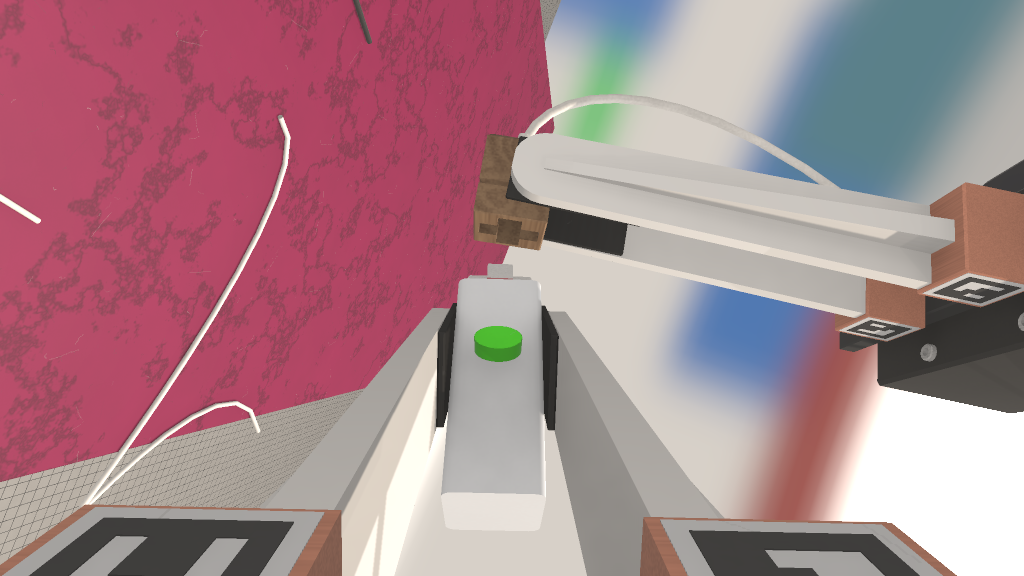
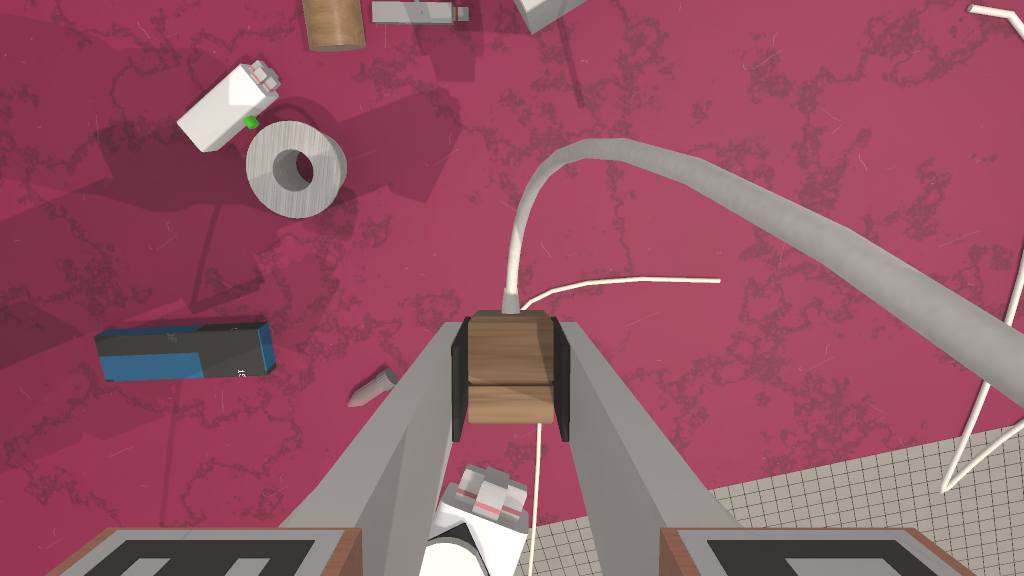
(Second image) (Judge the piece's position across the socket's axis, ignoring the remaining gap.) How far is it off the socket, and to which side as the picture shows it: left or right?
3.2 mm to the left

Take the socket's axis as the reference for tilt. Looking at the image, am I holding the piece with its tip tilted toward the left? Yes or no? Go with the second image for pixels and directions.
No

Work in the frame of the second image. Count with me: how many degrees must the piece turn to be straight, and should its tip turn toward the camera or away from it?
6 degrees, toward the camera.
